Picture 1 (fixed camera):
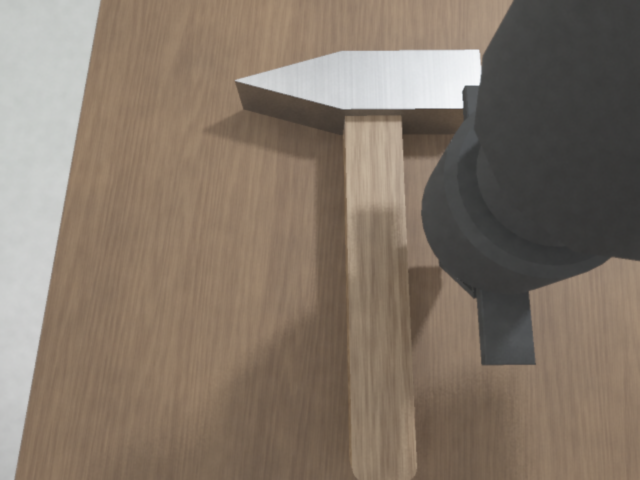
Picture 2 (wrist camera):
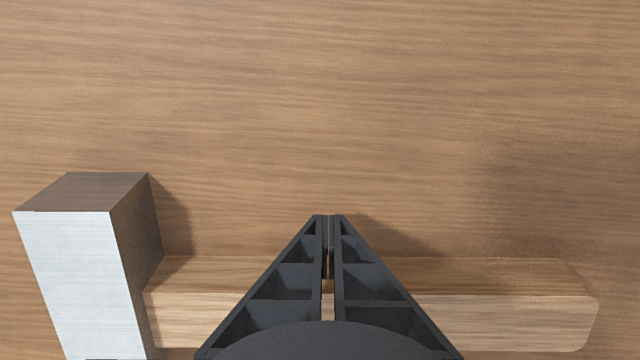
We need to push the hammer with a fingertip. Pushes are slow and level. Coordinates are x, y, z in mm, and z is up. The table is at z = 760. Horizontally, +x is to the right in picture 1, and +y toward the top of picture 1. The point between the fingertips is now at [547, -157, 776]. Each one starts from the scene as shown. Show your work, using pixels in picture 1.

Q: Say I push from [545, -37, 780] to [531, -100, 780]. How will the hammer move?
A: Center of mass: [378, 110]
Path: [437, 32] to [415, 142]
Looking along the push, its line passes 22 mm left of the center of mass.
Pushing on the left turns it clockwise.
Answer: It slides, and turns clockwise by about 40° (seen from above).

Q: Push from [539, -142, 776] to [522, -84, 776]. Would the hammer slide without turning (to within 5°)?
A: Center of mass: [378, 110]
Path: [432, 224] to [396, 118]
Looking along the push, its line passes 7 mm right of the center of mass.
The fingertip meets that side 75° from head-on, so it slides along it, and the force ends up near the center of mass.
Answer: Yes.

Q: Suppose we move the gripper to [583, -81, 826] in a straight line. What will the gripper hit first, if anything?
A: Path of the gripper's tip: [451, 254] to [552, 59]
Height above the table: 16 mm to 66 mm
Nothing is in the way.
Answer: Nothing

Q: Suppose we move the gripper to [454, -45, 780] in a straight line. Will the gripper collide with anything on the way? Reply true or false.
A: Path of the gripper's tip: [451, 254] to [266, 46]
Height above the table: 16 mm to 20 mm
After 27 mm, a finger hits the hammer at [404, 201].
Answer: true
